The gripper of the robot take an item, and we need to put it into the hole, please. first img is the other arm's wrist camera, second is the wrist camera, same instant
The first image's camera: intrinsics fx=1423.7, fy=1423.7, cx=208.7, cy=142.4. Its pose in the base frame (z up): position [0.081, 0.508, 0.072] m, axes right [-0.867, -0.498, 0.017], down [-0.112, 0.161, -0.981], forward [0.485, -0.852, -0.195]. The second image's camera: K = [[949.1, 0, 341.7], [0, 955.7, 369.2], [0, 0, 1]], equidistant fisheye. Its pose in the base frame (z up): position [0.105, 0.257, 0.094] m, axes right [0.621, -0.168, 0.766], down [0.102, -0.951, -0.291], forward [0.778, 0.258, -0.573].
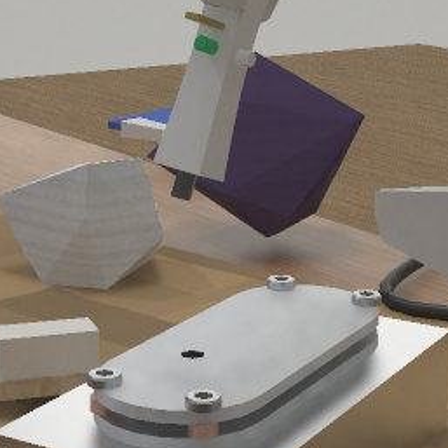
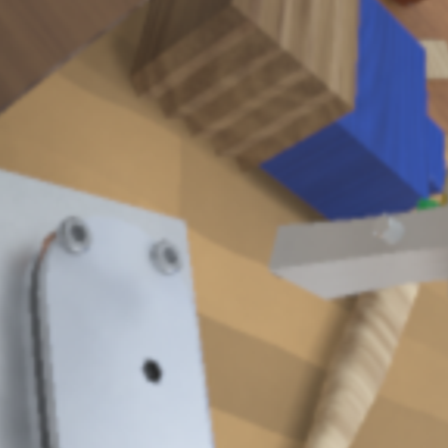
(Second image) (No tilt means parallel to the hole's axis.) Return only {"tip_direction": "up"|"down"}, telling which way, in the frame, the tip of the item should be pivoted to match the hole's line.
{"tip_direction": "down"}
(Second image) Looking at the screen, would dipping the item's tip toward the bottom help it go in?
Yes
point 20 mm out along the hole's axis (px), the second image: (240, 330)
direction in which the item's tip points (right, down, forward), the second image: [-0.70, 0.01, 0.72]
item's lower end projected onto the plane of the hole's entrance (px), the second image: (144, 333)
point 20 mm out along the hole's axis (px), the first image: (194, 245)
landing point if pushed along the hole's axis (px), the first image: (178, 365)
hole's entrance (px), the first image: (192, 354)
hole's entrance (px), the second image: (152, 371)
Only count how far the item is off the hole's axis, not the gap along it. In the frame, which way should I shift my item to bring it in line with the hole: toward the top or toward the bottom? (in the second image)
bottom
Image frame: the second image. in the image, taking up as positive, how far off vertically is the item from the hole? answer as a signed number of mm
+5.9 mm
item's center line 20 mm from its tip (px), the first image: (212, 84)
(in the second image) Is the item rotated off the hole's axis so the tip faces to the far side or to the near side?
far side
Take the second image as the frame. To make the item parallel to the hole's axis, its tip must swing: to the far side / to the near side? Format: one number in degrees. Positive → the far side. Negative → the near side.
-14
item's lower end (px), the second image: (280, 266)
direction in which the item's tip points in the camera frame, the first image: [-0.27, 0.96, 0.00]
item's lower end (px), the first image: (180, 198)
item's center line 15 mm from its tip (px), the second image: (356, 255)
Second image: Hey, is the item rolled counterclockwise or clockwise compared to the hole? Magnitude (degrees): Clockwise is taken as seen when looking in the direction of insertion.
Unclear from this view: probably between 17° clockwise and 14° counterclockwise. I'd look again from closer, or from another side.
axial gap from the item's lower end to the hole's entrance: 29.8 mm
